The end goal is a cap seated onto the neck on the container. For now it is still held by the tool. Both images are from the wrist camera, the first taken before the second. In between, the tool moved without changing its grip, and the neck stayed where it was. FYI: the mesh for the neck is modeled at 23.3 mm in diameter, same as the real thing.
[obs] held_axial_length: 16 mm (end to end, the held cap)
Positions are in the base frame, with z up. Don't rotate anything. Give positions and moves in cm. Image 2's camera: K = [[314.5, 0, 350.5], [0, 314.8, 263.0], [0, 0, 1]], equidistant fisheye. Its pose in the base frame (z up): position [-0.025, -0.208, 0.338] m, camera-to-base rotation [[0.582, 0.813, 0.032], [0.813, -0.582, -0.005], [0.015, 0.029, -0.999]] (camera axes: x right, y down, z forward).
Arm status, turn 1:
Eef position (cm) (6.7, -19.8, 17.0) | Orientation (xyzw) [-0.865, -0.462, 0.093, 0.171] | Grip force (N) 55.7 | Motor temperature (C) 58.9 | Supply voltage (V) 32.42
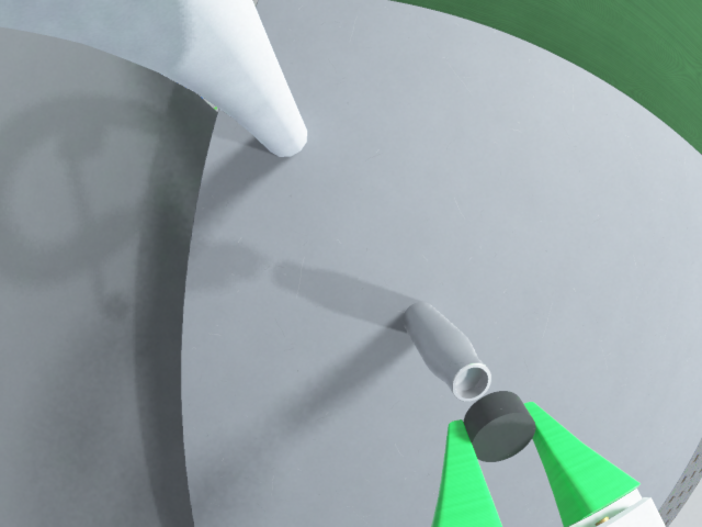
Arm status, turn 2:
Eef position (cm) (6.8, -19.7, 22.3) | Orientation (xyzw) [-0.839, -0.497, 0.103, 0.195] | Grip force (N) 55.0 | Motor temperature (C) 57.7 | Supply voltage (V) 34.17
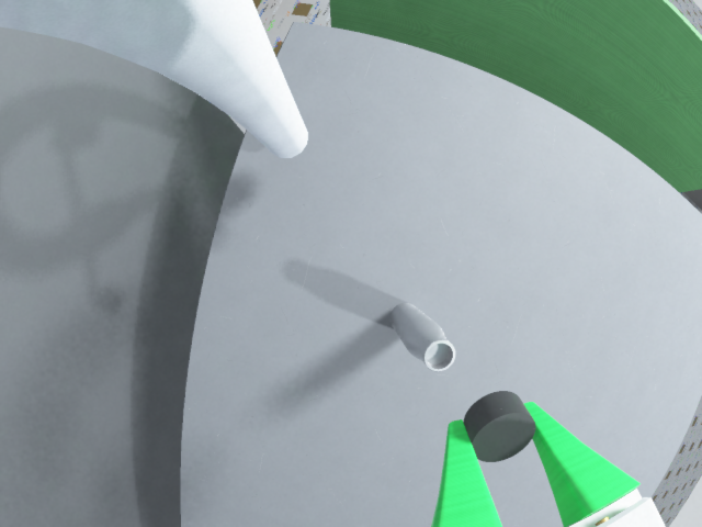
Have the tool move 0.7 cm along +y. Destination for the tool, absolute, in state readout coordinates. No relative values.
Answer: (6.8, -19.0, 22.3)
